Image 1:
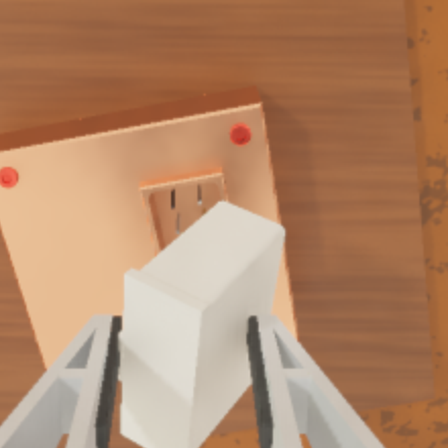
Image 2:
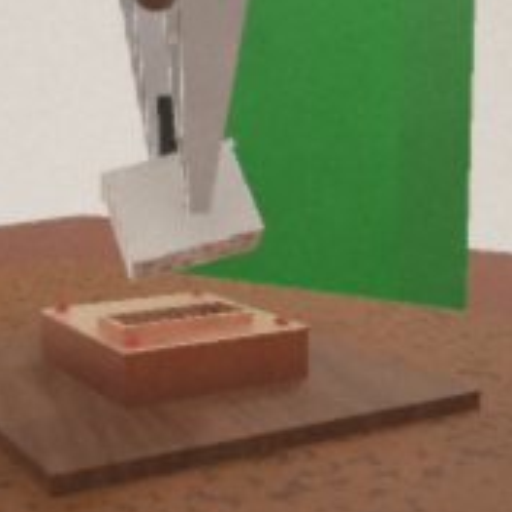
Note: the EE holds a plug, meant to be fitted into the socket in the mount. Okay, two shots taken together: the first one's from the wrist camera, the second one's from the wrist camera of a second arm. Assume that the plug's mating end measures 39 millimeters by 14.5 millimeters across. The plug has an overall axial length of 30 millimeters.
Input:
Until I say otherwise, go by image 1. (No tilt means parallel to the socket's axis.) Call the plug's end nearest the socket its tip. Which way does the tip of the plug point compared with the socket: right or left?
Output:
Right
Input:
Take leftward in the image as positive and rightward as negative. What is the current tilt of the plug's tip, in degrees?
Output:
-34.1°
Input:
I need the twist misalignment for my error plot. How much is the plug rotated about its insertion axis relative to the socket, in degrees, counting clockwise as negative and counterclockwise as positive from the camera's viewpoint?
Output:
-18.6°
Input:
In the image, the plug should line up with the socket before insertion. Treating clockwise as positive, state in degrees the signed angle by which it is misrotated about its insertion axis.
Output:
+18.6°
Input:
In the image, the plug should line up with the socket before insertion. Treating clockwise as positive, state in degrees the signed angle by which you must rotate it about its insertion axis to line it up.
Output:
-18.6°
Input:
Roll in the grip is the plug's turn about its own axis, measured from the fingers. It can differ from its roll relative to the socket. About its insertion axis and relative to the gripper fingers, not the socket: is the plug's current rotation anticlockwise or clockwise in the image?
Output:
clockwise
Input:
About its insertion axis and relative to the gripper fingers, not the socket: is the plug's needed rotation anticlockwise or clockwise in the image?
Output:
anticlockwise
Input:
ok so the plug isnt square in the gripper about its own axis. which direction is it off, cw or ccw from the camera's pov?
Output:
cw
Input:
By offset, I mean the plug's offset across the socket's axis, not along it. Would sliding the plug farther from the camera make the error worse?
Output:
No
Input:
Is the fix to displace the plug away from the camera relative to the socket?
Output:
Yes
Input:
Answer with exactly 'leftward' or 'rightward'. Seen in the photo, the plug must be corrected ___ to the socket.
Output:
leftward
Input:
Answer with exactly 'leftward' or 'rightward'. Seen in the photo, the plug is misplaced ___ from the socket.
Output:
rightward
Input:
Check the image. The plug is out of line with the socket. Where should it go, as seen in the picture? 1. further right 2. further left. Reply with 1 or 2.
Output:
2
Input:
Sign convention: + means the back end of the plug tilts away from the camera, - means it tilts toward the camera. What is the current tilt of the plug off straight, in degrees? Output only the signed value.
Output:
+7.2
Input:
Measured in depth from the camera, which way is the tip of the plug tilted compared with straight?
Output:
Toward the camera
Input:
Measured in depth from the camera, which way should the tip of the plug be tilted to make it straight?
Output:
Away from the camera
